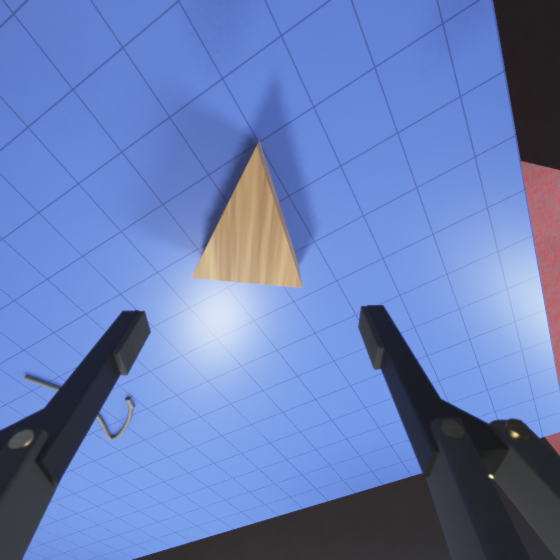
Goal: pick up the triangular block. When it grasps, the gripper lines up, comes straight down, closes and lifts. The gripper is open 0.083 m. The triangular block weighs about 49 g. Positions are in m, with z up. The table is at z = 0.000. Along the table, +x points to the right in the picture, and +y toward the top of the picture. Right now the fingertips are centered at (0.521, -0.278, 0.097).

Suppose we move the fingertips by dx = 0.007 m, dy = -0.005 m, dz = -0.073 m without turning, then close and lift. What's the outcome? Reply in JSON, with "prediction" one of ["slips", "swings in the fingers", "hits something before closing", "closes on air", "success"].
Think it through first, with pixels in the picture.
Open fingertips: (204, 253) and (340, 251)
Their height above the table: 0.023 m
Way in: a finger hits the triangular block at (199, 265).
Answer: {"prediction": "hits something before closing"}

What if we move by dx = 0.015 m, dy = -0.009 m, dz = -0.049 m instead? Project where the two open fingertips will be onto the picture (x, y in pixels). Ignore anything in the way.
(211, 279) and (362, 275)

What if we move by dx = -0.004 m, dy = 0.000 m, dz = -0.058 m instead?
(178, 257) and (327, 254)
